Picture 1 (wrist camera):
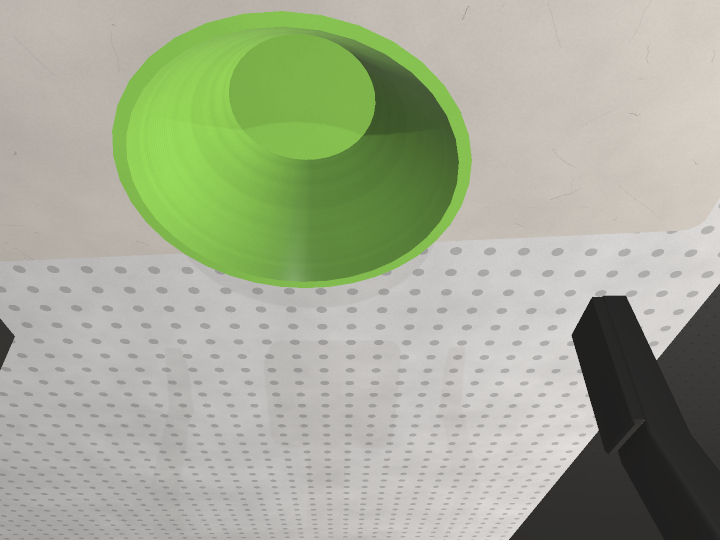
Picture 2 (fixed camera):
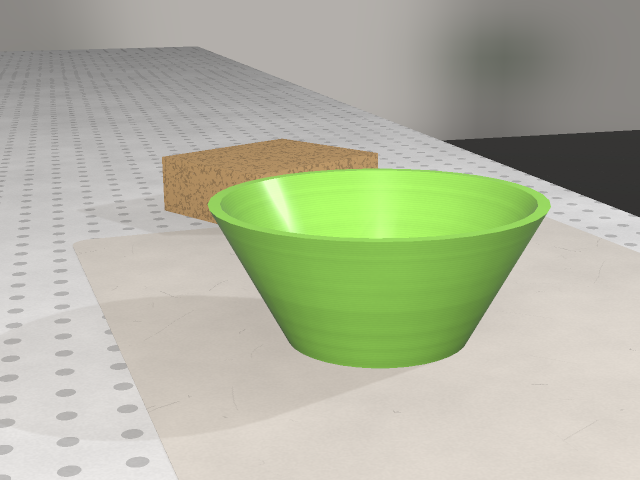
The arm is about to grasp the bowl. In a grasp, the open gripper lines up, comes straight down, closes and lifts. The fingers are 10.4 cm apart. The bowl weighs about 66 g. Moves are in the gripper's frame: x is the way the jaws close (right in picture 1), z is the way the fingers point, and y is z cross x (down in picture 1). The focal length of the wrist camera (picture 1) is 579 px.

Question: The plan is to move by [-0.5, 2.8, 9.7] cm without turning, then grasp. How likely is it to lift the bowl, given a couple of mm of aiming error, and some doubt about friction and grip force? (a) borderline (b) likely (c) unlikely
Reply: b
